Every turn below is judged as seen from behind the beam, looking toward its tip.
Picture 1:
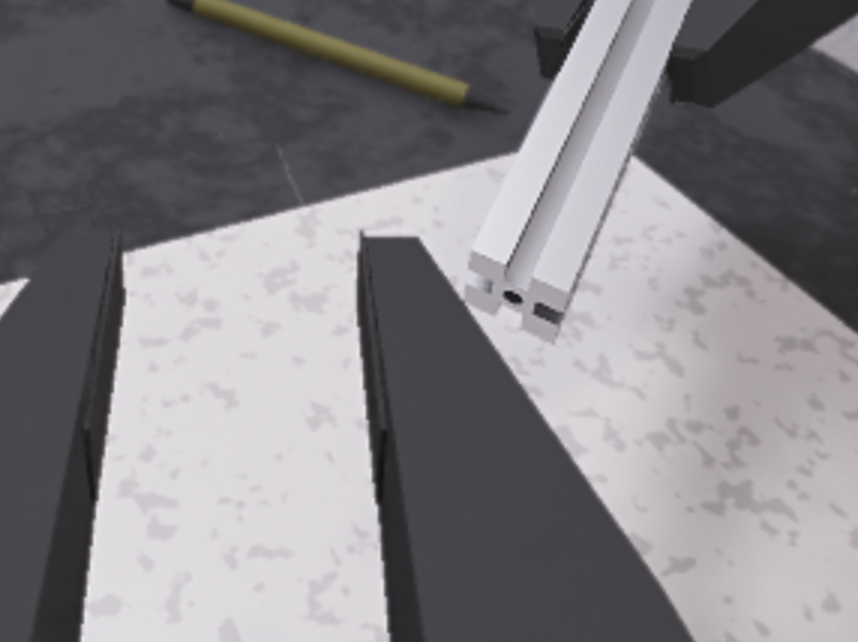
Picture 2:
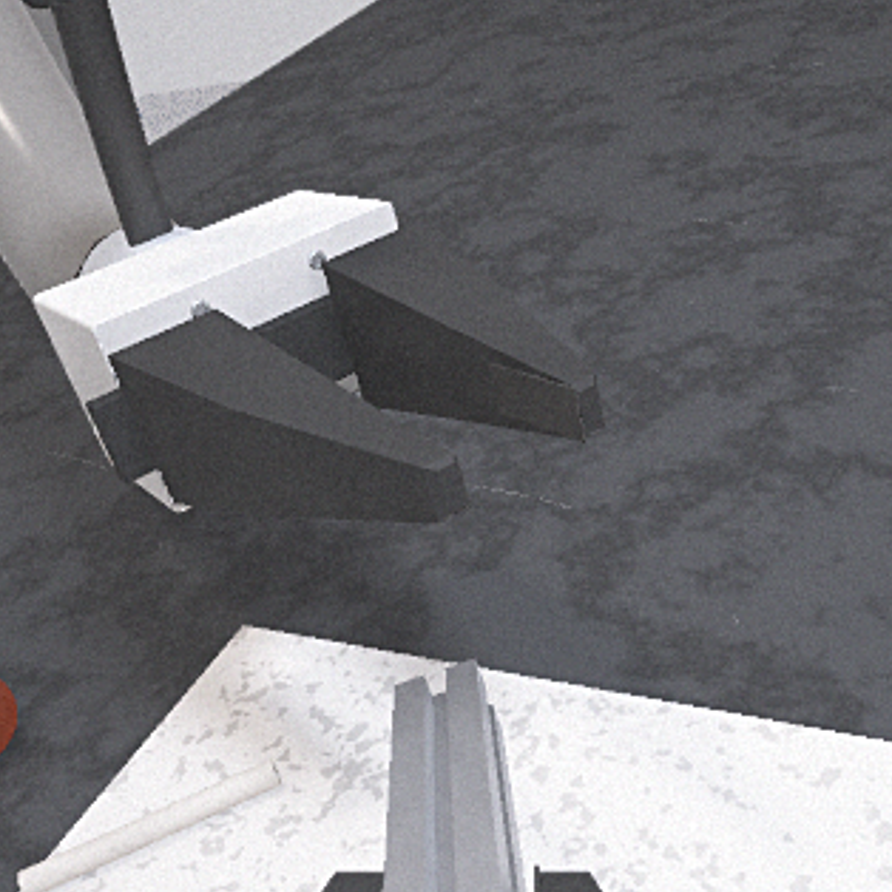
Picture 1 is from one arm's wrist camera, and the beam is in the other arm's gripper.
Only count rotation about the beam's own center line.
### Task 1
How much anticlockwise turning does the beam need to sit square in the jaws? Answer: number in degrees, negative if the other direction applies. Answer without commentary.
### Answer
-19
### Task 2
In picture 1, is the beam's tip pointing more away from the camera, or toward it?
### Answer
Toward
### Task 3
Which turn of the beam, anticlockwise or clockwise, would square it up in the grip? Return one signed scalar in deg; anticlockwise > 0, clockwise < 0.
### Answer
-19
